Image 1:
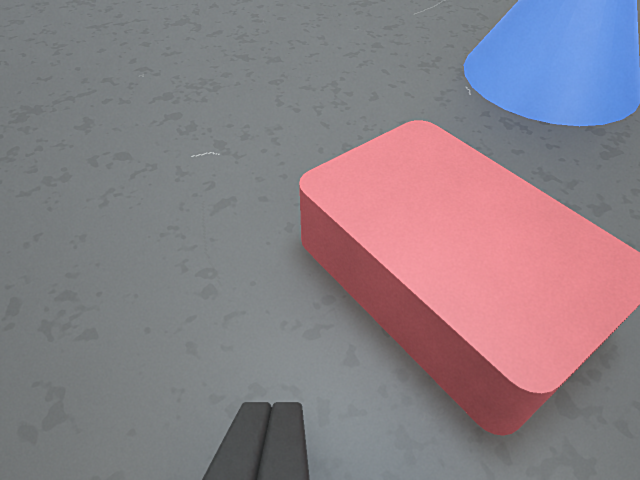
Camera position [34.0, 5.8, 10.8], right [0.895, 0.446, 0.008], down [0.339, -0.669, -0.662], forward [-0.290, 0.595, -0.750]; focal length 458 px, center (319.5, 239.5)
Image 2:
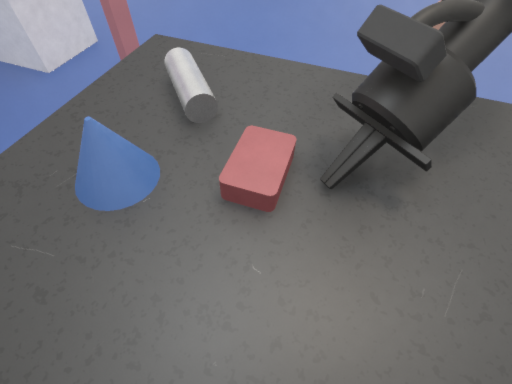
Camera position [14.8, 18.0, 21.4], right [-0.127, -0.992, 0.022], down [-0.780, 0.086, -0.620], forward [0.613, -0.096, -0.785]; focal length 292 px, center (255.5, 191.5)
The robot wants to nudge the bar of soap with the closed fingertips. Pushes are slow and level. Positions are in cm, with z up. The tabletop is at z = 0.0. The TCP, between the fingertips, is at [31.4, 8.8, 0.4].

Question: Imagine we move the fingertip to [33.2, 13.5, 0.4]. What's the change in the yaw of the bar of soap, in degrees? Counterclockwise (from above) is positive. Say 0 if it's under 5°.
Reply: 0
